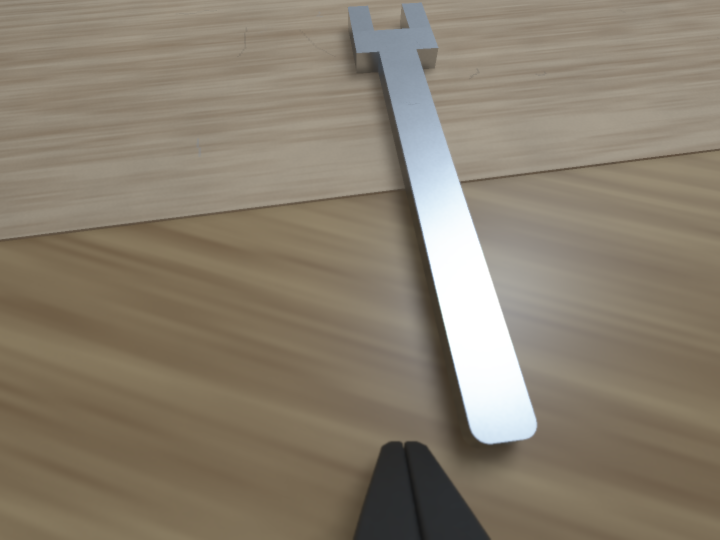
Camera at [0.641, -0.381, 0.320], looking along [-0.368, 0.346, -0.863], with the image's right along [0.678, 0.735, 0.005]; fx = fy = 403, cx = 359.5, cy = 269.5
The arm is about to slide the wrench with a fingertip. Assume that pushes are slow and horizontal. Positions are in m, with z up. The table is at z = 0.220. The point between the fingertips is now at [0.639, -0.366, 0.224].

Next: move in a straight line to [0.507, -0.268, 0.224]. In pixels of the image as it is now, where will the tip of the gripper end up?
[341, 26]

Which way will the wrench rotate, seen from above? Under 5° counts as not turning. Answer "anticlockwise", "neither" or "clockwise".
neither

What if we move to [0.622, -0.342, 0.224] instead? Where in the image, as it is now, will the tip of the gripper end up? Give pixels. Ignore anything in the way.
[420, 320]

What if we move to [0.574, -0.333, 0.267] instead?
[311, 65]
